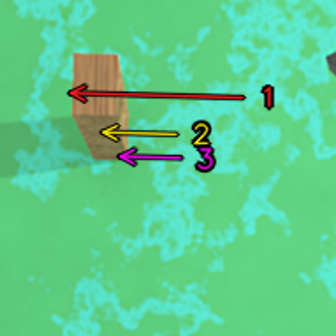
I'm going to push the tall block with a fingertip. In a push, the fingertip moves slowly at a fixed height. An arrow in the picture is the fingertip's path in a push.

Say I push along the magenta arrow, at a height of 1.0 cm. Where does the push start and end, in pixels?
From [181, 157] to [120, 156]

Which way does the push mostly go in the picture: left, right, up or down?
left

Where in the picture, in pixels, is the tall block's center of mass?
[104, 114]

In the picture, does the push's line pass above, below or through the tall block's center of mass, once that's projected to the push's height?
Below it

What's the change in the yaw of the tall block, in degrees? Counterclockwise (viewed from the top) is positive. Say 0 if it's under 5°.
-25
